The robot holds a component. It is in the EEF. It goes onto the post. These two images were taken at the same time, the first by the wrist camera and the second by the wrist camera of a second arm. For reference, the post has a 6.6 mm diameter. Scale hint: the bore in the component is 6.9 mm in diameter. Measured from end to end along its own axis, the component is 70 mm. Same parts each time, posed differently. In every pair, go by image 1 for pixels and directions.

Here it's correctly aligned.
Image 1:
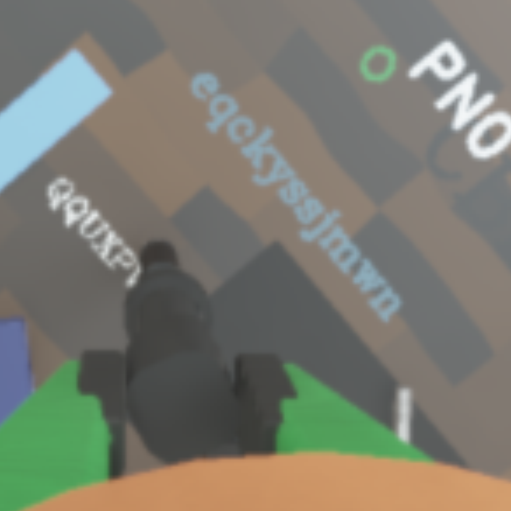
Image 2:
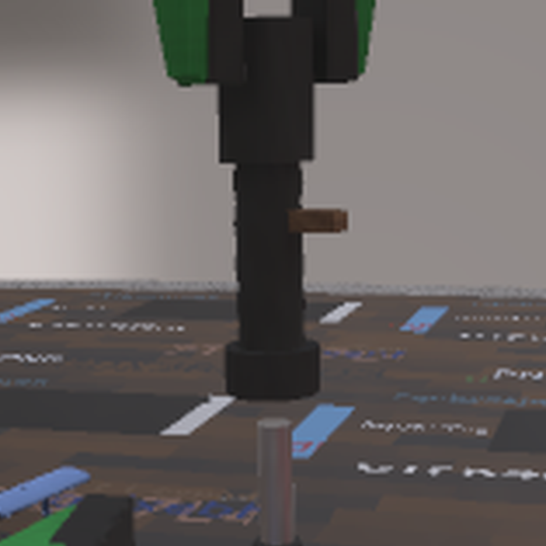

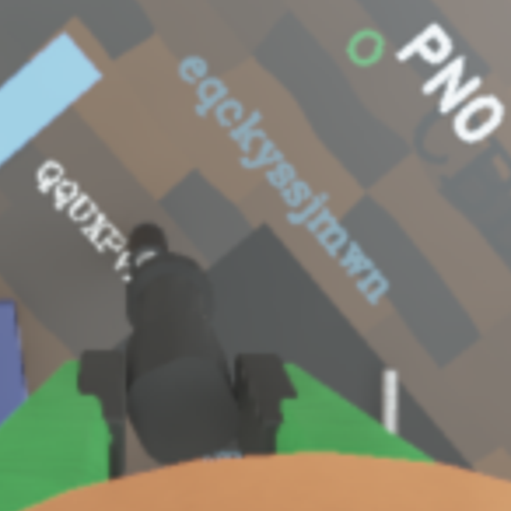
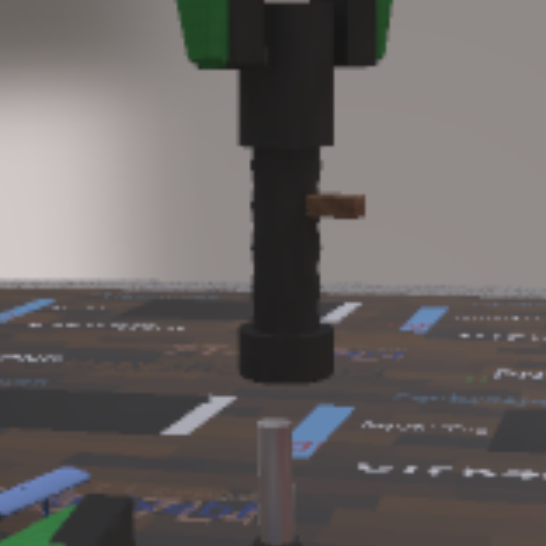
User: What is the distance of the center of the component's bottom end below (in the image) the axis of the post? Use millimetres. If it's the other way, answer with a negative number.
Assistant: 0
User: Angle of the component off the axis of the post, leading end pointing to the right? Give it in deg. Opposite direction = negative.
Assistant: 0
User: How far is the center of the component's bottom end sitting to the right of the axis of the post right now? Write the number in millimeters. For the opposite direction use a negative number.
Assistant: +3

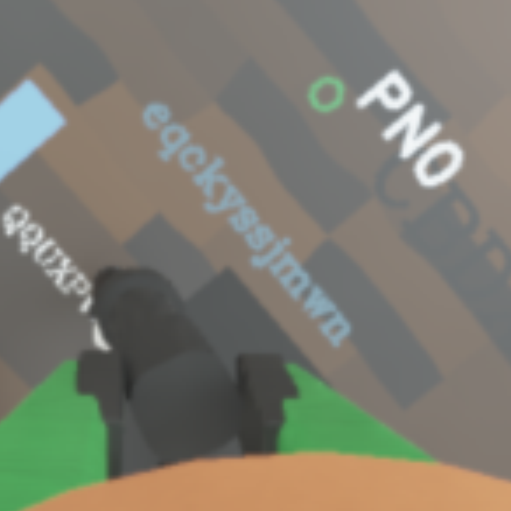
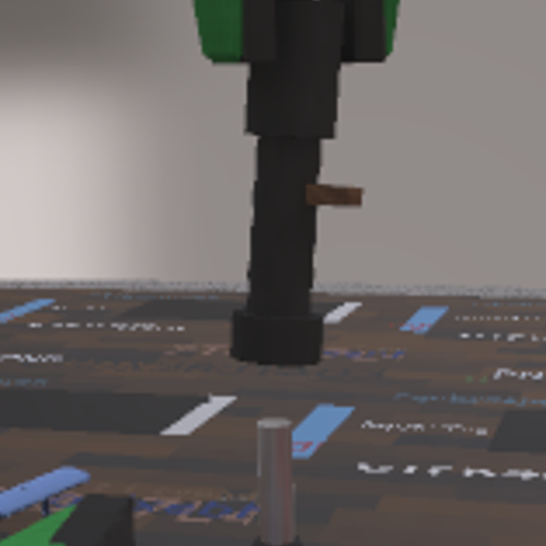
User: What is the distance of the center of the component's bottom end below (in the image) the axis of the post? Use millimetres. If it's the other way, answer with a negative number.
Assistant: -8
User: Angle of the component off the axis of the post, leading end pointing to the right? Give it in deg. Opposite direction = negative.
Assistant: -6
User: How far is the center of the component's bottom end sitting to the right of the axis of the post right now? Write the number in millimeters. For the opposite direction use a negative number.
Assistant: +6
